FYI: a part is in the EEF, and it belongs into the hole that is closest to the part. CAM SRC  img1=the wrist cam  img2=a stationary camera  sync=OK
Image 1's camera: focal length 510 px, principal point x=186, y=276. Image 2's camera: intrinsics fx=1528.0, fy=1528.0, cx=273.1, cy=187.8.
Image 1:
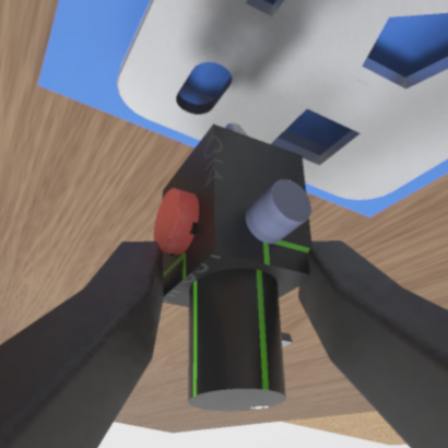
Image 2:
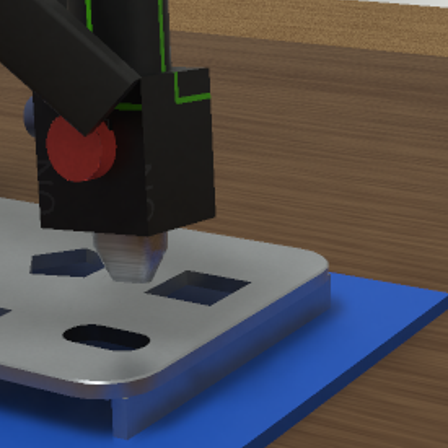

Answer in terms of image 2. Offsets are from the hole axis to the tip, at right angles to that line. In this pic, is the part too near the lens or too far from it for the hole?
Too far

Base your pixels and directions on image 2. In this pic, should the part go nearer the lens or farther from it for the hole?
Nearer

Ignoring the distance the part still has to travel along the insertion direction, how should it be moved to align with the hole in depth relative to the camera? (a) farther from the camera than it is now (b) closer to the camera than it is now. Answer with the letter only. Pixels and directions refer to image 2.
b

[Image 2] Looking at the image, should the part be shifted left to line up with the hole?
Yes

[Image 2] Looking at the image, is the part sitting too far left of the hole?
No

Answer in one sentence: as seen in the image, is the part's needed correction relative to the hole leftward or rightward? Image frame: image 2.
Its needed correction is leftward.

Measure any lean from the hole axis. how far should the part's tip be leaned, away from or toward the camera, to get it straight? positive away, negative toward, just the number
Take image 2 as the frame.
+8°

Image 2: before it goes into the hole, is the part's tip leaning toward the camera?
yes
